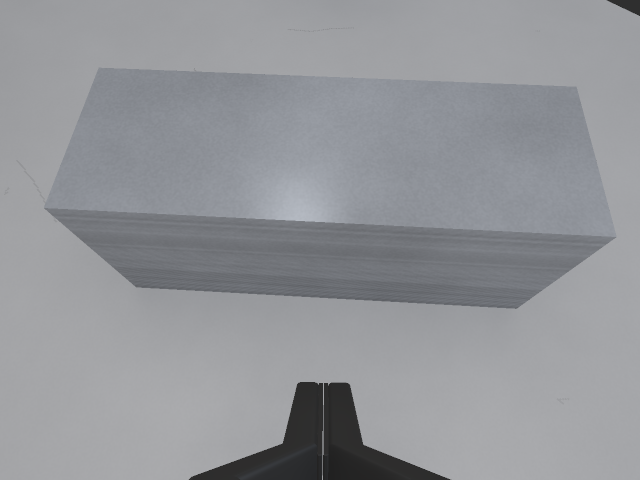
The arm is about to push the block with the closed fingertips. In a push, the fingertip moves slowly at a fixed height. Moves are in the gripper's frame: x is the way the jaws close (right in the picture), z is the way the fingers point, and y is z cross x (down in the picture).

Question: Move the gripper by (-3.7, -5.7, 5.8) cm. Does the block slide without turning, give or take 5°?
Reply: No

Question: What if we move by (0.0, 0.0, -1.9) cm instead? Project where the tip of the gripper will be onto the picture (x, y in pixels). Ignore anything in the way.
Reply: (322, 468)

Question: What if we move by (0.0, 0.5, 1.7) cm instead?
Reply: (323, 382)

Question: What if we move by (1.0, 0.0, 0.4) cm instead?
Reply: (358, 398)
